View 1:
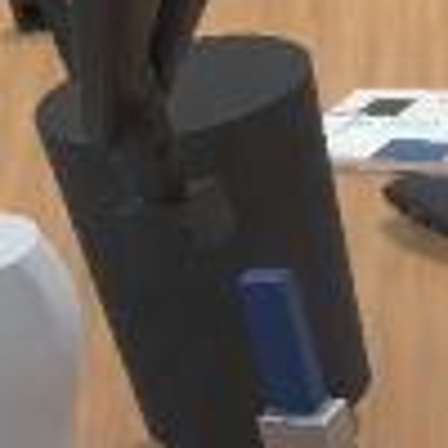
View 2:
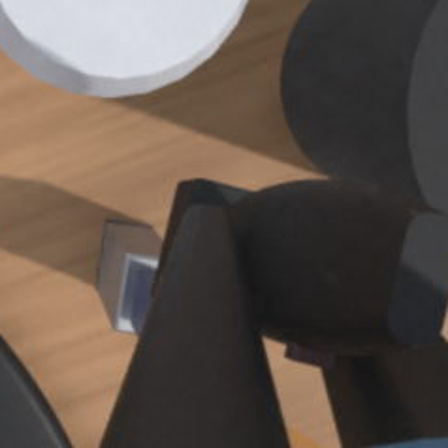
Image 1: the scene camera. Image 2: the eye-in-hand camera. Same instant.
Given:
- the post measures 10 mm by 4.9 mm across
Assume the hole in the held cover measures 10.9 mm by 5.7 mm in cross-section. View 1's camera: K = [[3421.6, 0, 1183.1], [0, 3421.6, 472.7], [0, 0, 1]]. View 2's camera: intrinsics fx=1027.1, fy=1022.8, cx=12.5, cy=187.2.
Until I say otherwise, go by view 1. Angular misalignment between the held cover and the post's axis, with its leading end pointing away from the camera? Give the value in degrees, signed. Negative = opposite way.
-7
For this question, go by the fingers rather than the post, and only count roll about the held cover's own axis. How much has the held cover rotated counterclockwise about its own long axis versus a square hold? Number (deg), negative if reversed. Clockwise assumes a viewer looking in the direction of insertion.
-6
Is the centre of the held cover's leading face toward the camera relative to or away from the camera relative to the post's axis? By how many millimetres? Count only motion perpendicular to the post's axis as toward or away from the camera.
away, 10 mm
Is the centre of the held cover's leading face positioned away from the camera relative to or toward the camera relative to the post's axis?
away
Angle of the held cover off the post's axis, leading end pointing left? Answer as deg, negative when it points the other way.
-8
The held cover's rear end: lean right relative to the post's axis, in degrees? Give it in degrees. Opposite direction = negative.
-8
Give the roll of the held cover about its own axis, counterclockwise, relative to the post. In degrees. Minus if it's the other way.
-6
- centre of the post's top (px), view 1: [264, 272]
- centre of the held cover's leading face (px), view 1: [187, 244]
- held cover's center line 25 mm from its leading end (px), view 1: [136, 129]
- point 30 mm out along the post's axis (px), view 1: [227, 132]
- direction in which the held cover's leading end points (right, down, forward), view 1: [0.28, 0.87, 0.41]
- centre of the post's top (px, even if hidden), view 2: [177, 346]
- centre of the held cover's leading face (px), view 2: [205, 249]
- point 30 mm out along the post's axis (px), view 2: [220, 419]
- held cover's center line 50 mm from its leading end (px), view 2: [330, 266]
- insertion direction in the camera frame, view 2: [-0.02, -0.15, 0.99]
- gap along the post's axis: 5 mm
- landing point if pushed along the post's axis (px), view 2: [198, 242]
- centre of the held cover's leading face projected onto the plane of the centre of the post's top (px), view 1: [194, 269]
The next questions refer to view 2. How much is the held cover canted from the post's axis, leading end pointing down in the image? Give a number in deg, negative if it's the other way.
10
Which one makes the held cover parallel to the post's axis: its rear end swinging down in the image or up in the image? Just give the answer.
down
